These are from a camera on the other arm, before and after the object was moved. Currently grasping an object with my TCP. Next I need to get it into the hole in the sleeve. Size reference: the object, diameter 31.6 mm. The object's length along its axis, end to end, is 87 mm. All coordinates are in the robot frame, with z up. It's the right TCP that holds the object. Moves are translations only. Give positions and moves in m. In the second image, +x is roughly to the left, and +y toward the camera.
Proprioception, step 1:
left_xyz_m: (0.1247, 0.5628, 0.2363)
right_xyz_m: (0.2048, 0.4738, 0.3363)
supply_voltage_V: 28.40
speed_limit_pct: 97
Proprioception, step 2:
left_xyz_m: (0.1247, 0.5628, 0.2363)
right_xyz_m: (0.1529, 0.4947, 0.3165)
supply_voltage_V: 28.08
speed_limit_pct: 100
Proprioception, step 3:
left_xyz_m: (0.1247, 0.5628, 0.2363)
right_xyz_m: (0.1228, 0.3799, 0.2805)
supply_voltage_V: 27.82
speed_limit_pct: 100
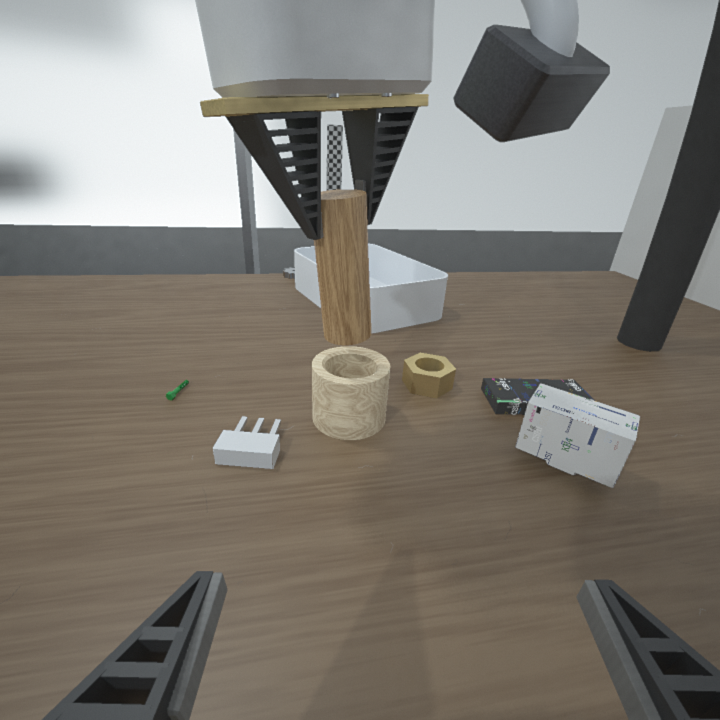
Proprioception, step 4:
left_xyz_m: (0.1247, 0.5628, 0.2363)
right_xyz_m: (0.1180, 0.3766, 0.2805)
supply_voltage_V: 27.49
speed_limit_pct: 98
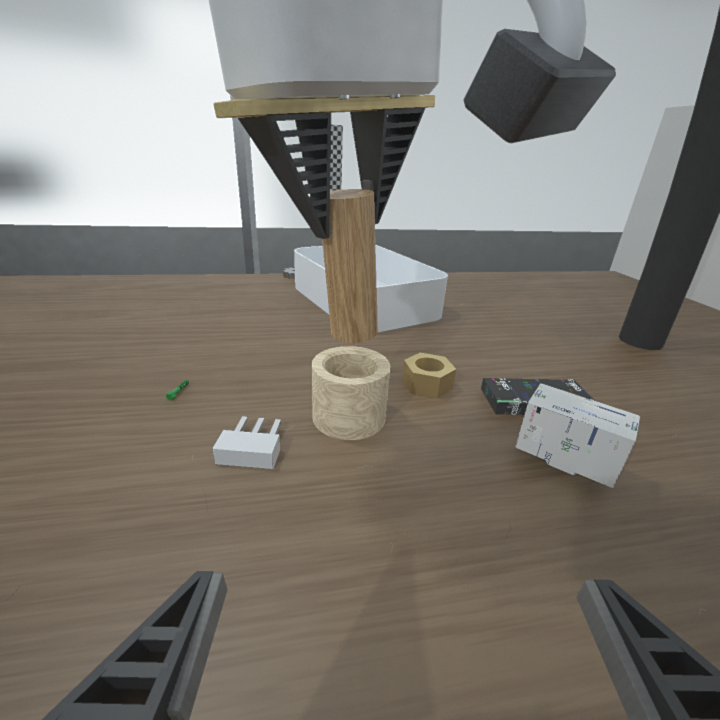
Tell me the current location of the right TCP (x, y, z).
(0.1180, 0.3766, 0.2805)
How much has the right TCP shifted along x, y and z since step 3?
(-0.0048, -0.0033, 0.0000)
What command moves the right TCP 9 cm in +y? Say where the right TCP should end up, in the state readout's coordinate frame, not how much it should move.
(0.1180, 0.4666, 0.2805)
